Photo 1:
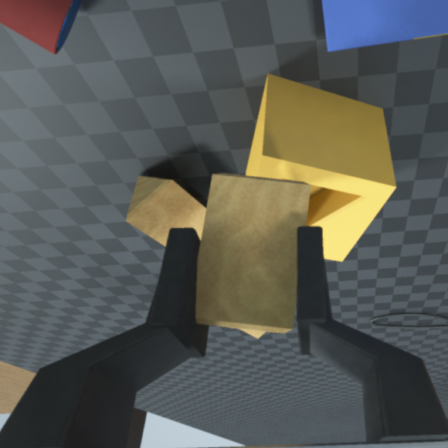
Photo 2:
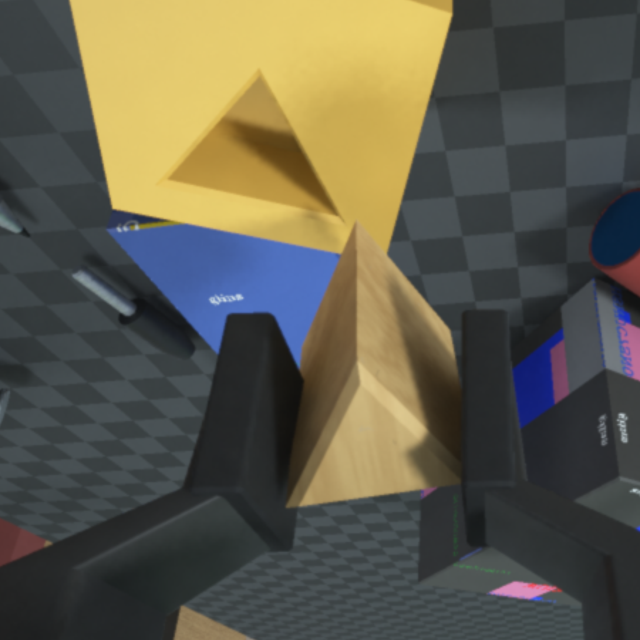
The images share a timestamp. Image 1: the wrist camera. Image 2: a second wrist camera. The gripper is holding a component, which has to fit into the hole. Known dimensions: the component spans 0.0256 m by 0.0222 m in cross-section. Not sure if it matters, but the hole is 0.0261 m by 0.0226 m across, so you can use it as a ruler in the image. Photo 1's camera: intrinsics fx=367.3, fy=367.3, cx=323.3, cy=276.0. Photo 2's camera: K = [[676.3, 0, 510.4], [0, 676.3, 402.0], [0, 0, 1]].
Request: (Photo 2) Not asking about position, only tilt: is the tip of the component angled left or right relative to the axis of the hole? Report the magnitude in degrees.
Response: 1.3° left
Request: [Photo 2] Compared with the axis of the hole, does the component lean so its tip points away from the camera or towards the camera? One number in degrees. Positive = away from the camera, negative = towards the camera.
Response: 21.2
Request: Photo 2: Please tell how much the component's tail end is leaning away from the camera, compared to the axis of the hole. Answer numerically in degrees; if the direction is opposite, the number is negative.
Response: -21.2
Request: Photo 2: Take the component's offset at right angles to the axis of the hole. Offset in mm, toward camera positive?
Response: -14 mm
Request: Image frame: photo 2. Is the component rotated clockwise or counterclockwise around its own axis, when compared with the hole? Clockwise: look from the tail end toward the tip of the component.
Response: Counterclockwise
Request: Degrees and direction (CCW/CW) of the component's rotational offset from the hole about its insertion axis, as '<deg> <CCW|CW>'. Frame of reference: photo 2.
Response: 17.9 CCW
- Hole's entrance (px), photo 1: (318, 204)
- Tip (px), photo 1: (266, 187)
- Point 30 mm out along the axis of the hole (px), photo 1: (320, 282)
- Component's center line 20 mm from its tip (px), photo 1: (256, 256)
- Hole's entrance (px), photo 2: (256, 166)
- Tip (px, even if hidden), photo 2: (370, 298)
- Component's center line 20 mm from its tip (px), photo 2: (373, 368)
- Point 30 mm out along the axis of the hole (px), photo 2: (220, 327)
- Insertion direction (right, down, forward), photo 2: [-0.04, -0.86, 0.50]
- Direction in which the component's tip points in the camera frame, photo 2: [-0.17, -0.63, 0.75]
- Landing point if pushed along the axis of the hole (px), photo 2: (374, 253)
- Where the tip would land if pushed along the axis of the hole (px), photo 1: (268, 161)
